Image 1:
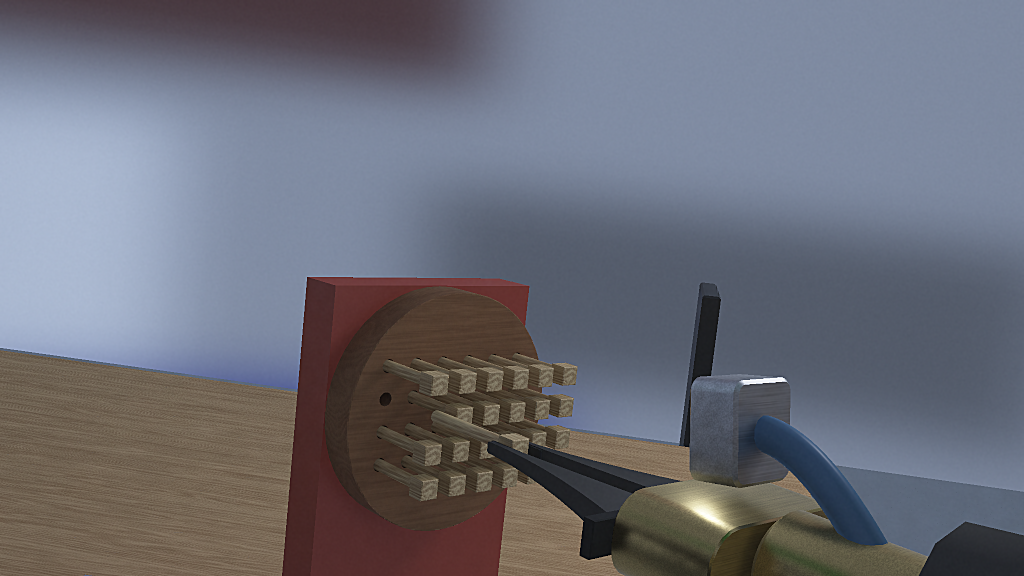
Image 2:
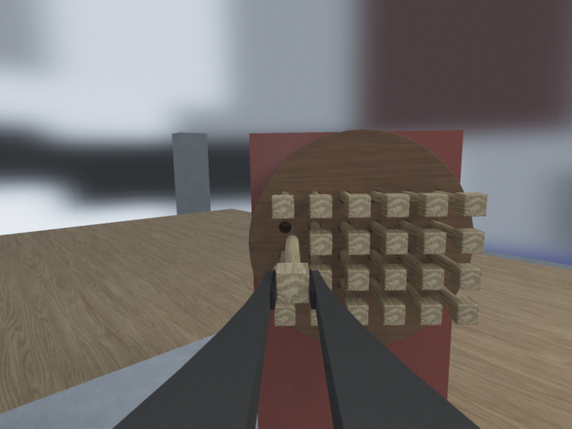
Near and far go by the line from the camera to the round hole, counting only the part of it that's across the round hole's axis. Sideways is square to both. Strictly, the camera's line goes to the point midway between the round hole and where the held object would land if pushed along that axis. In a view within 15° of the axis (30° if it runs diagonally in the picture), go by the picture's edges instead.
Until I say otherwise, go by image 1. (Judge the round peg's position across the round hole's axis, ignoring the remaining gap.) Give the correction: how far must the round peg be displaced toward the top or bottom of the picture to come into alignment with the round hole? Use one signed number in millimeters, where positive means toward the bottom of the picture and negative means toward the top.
+2 mm
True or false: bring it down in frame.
True
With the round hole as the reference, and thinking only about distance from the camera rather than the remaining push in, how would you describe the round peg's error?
Further from the camera than the target
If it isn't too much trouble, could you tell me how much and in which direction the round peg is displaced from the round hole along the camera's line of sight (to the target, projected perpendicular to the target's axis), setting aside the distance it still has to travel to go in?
4 mm away from the camera
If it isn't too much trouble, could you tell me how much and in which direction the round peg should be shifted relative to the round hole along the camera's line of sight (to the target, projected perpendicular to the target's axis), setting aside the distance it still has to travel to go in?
4 mm toward the camera
